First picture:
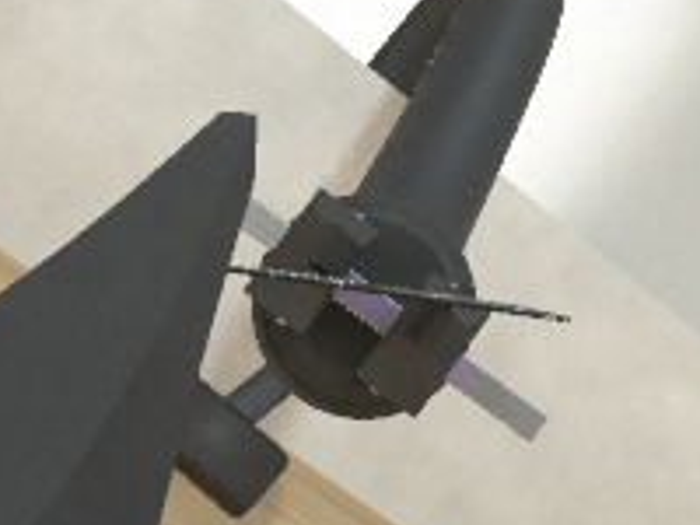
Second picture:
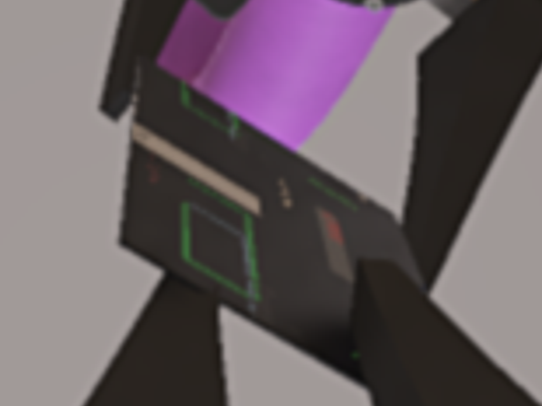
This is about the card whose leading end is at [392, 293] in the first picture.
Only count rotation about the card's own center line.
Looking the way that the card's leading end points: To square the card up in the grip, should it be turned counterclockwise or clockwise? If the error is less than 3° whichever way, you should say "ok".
counterclockwise
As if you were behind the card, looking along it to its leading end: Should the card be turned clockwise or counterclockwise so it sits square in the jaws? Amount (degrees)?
counterclockwise, 28°
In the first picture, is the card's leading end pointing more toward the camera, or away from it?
toward
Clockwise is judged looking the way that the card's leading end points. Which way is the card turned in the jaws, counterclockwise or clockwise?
clockwise
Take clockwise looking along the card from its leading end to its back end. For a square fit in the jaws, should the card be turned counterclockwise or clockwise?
clockwise
